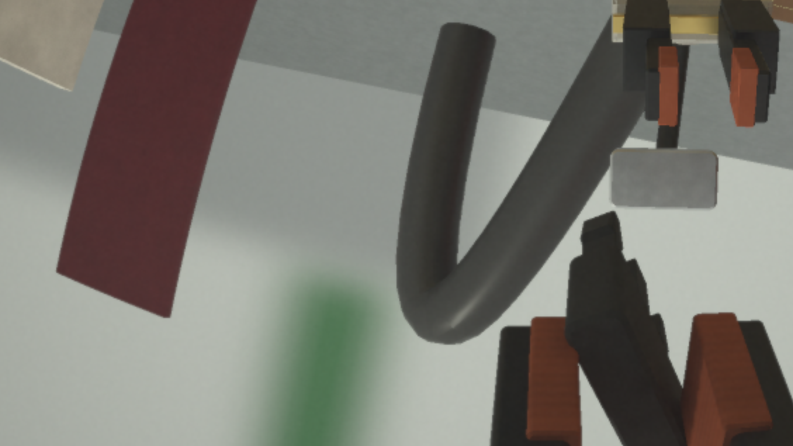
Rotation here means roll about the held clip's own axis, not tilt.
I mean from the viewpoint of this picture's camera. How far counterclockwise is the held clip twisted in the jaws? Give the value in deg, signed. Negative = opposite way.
+24
